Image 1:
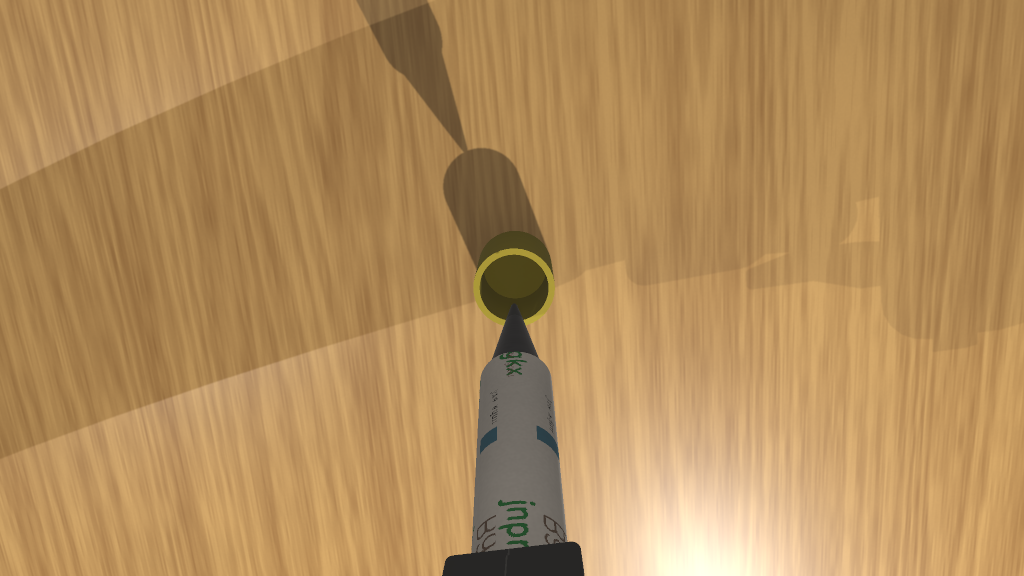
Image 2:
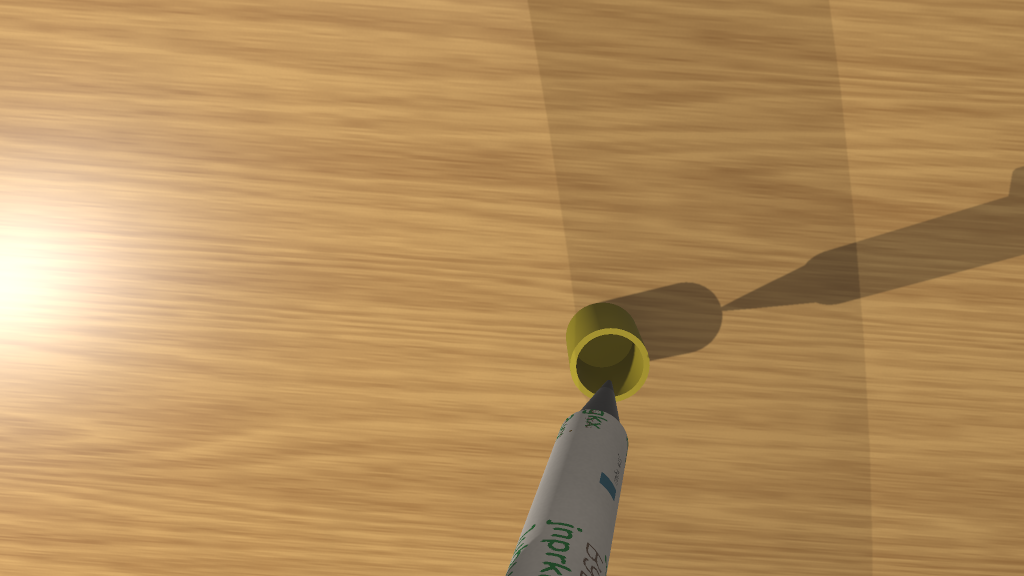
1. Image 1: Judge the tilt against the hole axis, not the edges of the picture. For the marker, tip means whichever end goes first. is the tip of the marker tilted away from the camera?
no

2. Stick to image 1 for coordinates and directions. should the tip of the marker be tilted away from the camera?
yes

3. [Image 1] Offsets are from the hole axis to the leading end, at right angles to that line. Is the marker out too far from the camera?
Yes

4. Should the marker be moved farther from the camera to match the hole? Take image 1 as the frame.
No

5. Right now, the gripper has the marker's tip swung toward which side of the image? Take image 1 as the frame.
Left
